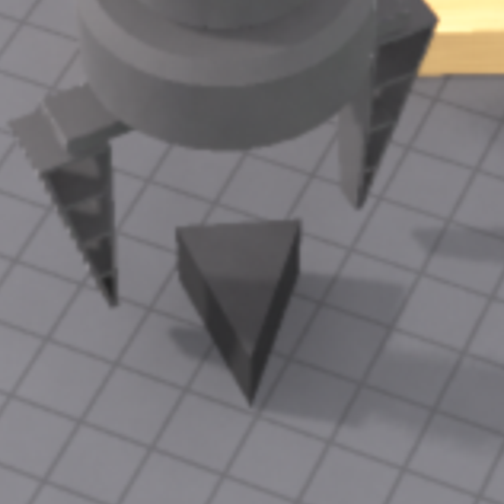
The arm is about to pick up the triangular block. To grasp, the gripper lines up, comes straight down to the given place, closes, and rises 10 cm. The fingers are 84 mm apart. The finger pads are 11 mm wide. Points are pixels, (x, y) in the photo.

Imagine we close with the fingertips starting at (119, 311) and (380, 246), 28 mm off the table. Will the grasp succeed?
No
